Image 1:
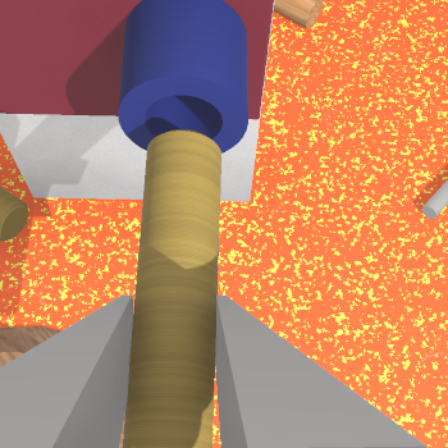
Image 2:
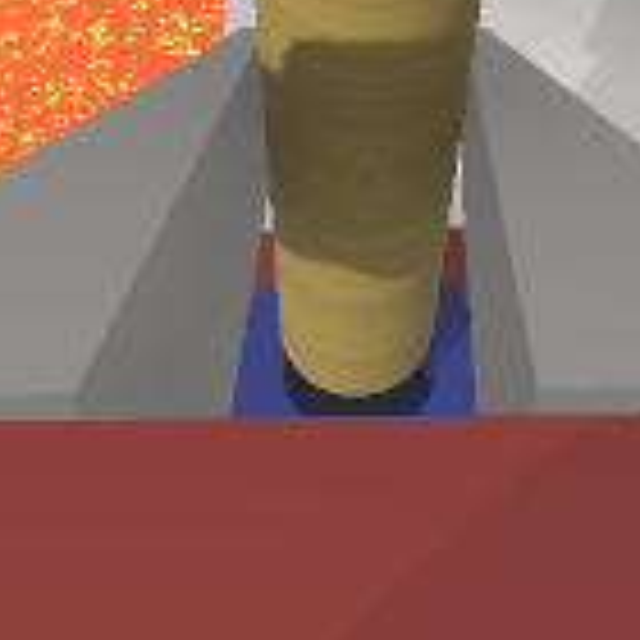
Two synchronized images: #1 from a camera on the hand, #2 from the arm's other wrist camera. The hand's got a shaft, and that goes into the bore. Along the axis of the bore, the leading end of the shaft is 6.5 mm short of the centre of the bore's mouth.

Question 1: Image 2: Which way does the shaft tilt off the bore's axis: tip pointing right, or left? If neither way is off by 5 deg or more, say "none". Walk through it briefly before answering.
Tip at (356, 328)
50 mm back along its center line: (363, 137)
If it were straight, that would be at (353, 137)
The difference has a component of 10.6 px right
At about 9.86 px/mm, that's 10.6 / 9.86 = 1.1 mm
Its rear end leans asin(1.1 / 50) = 1° that way, so its tip points left
=> none
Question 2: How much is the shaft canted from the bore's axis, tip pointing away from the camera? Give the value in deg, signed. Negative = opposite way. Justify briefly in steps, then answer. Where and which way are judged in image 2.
If it were straight, the shaft would be seen about 23° from end-on
It's seen about 23° from end-on
Its rear end leans 23 - 23 = 0°
=> 0
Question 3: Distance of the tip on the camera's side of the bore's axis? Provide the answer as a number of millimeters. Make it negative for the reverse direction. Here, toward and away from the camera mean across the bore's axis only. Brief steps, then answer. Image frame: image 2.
Image 2: tip at (356, 328), bore at (360, 363)
Image 1: tip at (184, 147), bore at (183, 122)
Let g be the gap along the axis, d the offset away from image 2's camera, and s the offset to the right in image 2
s ≈ -0.4 mm
In image 2 it looks 4.5 mm out along the axis: 0.36 g + 0.93 d = 4.5
In image 1 it looks 6.6 mm out along the axis: 0.79 g + 0.61 d + 0.04 s = 6.6
Solving: g = 6.6 mm, d = 2.3 mm
=> -2.3
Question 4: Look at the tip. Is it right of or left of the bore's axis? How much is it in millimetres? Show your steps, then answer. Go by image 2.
Tip at (356, 328), bore at (360, 363)
Gap along the axis ≈ 6.5 mm
Pushed straight in, it lands at (357, 347)
Its miss has a component of 2.9 px left
Scale that way ≈ 7.46 px/mm
Offset = 2.9 / 7.46 = 0.4 mm
=> Left, 0.4 mm
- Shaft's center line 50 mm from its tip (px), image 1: (174, 324)
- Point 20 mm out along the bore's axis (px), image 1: (181, 186)
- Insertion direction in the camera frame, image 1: [0.00, -0.94, 0.35]
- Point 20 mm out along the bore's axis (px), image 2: (359, 303)
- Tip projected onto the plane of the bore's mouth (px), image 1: (185, 127)
